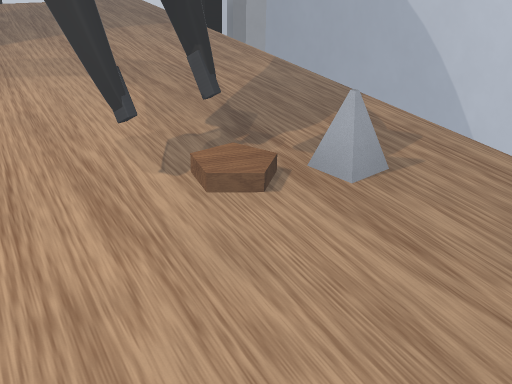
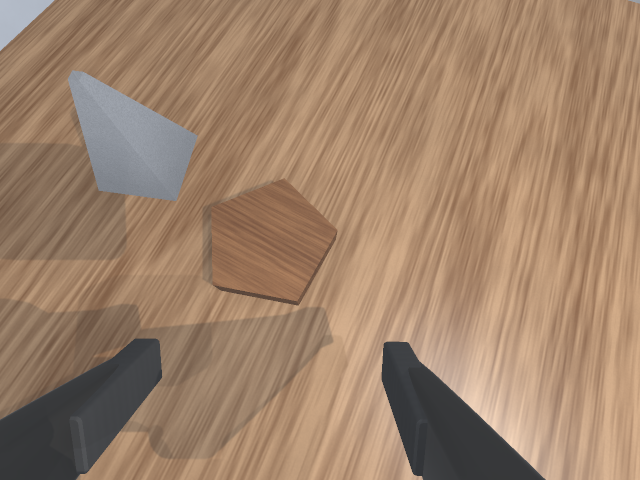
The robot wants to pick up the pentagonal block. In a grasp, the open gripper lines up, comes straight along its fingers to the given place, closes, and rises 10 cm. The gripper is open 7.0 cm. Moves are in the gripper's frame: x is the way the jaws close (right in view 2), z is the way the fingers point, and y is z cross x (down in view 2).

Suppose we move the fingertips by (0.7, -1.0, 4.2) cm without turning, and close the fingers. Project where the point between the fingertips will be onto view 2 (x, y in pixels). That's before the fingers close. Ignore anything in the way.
(301, 286)

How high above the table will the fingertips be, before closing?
0.9 cm

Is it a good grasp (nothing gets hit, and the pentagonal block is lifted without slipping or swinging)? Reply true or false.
false
